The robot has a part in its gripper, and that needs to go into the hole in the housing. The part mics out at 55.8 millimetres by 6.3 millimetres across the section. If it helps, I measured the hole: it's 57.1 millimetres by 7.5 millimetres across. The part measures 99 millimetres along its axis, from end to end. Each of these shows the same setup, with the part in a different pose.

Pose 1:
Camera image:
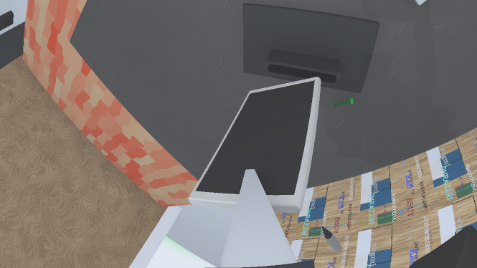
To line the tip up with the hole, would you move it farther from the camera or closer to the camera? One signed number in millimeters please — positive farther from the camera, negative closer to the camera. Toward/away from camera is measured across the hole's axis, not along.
-0.8

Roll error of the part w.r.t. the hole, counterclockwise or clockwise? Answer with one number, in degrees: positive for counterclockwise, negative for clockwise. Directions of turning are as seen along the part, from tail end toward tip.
24.9

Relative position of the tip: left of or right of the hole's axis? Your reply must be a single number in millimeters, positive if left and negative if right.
11.1

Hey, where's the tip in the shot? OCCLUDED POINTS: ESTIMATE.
(283, 87)

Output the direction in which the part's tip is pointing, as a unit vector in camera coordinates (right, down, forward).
[0.39, -0.48, 0.79]

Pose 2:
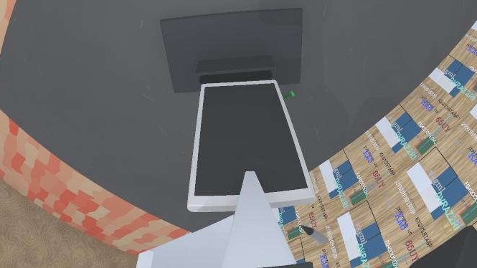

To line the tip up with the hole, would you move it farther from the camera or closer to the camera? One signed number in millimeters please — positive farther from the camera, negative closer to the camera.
-2.1

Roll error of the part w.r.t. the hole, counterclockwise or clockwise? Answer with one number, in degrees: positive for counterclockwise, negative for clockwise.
-2.0

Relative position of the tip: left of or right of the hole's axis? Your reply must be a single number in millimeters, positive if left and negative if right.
-1.9

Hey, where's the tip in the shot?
(239, 85)

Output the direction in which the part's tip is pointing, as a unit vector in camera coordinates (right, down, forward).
[0.00, -0.49, 0.87]

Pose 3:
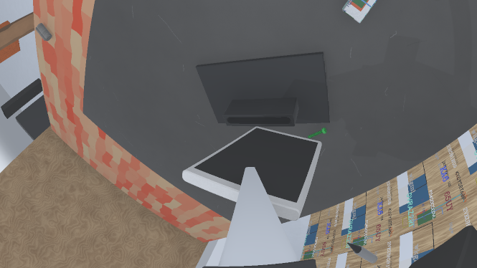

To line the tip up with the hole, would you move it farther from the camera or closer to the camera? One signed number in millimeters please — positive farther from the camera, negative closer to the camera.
4.2

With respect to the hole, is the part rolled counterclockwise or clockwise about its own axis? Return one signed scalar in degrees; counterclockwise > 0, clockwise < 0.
-14.2

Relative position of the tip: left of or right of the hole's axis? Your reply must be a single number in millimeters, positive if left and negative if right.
-27.4

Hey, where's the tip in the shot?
(287, 137)

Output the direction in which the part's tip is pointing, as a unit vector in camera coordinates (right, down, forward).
[0.46, -0.02, 0.89]

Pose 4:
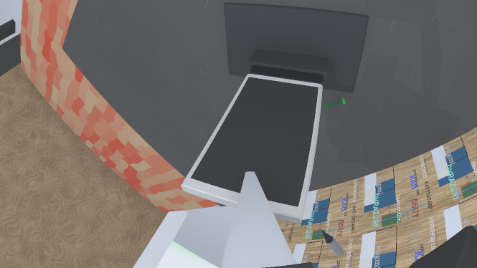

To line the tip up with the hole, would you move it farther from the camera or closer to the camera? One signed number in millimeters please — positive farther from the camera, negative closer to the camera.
0.0

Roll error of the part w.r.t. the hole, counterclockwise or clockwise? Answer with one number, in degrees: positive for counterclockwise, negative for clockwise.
0.0

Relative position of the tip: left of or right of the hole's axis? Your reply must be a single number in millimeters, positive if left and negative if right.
0.0

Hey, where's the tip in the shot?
(284, 81)

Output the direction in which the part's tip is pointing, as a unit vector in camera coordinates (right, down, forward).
[0.38, -0.51, 0.77]

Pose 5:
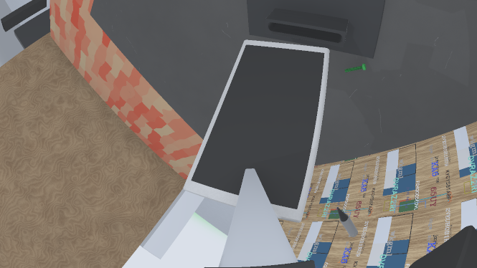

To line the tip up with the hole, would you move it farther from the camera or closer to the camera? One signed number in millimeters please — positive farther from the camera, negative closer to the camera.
2.2

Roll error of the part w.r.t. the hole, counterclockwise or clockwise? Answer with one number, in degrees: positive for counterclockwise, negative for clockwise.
0.0

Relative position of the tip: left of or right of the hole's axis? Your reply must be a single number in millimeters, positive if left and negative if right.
6.2

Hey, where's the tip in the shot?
(285, 46)

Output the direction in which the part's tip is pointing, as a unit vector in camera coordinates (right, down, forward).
[0.34, -0.77, 0.55]

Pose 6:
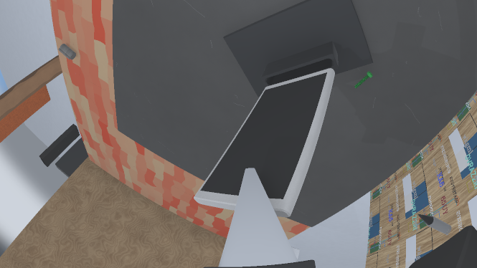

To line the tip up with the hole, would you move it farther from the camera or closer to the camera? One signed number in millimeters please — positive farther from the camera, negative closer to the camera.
4.9

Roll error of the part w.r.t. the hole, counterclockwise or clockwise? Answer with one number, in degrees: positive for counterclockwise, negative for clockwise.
3.3

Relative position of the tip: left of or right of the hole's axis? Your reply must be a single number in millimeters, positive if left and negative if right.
-1.3

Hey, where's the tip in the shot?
(298, 81)

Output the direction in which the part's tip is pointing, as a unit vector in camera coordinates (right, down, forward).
[0.49, -0.54, 0.69]

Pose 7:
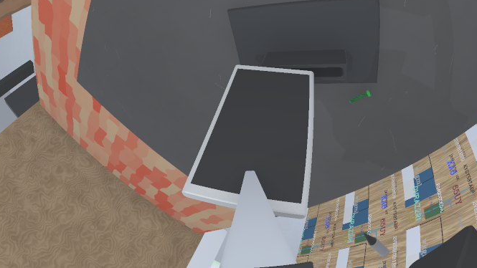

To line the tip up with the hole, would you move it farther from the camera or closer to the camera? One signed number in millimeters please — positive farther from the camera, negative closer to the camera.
-3.0

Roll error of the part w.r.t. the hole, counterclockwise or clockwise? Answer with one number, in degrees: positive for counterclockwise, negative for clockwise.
-10.3

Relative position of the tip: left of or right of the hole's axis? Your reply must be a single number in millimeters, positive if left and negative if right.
20.2

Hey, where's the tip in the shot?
(273, 71)

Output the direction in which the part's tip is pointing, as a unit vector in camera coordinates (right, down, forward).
[0.29, -0.60, 0.75]

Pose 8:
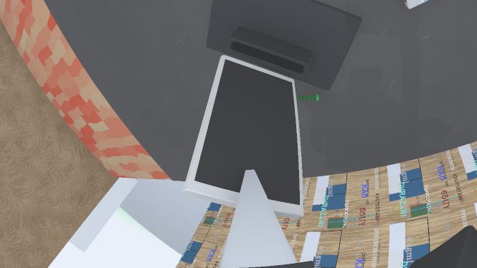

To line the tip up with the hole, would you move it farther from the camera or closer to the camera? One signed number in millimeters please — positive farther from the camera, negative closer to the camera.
-6.6

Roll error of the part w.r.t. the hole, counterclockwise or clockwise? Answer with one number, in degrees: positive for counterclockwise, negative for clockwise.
-8.8

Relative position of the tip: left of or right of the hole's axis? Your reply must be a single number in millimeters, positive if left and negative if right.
1.6

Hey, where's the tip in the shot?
(258, 70)

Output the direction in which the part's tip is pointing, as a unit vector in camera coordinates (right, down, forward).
[0.16, -0.60, 0.78]
